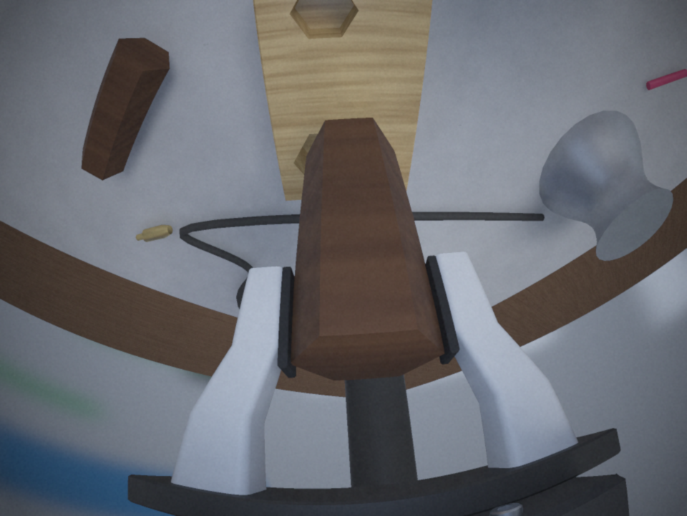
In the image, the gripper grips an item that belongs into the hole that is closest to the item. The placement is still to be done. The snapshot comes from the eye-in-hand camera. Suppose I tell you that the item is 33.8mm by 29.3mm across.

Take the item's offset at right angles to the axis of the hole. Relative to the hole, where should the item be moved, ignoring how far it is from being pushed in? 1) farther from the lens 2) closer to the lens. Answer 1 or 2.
1
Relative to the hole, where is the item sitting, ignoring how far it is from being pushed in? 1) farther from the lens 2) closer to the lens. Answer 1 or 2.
2
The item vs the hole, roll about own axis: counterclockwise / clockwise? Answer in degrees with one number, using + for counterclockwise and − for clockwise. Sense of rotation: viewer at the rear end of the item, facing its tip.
2
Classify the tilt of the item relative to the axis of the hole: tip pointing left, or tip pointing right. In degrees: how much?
right, 1 deg
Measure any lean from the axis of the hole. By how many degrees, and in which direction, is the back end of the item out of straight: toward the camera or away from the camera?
2°, toward the camera
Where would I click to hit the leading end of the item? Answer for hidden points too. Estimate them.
[350, 152]
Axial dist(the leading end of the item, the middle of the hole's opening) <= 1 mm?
no
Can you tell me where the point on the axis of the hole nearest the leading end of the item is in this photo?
[331, 189]
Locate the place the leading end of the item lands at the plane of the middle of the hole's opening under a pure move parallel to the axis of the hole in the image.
[347, 126]
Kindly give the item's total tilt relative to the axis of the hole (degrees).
2 deg
